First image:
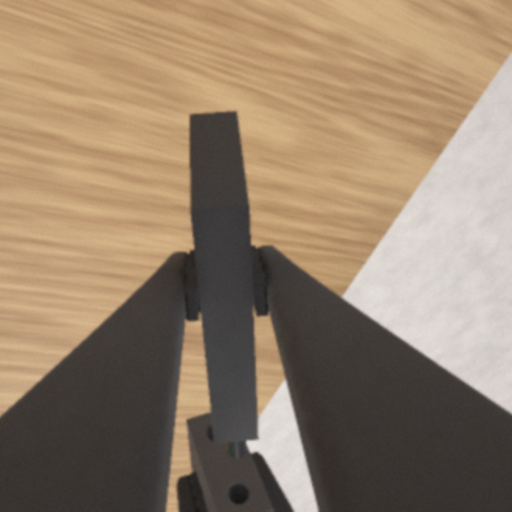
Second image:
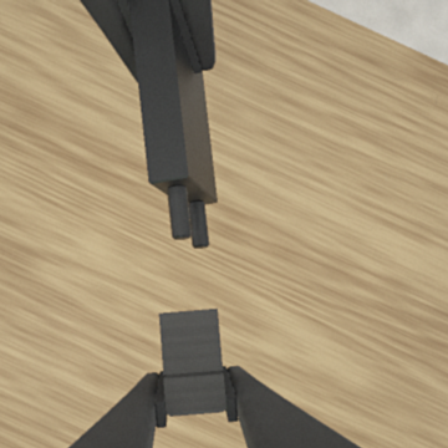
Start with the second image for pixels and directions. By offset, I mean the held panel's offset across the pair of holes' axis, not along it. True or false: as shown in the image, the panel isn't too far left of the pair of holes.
True
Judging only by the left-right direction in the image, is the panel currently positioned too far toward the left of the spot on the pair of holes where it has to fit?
No
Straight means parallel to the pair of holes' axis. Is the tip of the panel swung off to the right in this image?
Yes.
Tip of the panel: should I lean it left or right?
Left.
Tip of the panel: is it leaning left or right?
Right.
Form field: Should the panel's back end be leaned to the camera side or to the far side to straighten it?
The back end should be leaned 4° to the far side.
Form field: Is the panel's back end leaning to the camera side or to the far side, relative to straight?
The back end leans 4° to the camera side.
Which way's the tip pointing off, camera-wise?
Away from the camera.
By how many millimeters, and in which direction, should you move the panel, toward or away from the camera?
1.1 mm away from the camera
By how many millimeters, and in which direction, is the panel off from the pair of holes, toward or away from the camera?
1.1 mm toward the camera
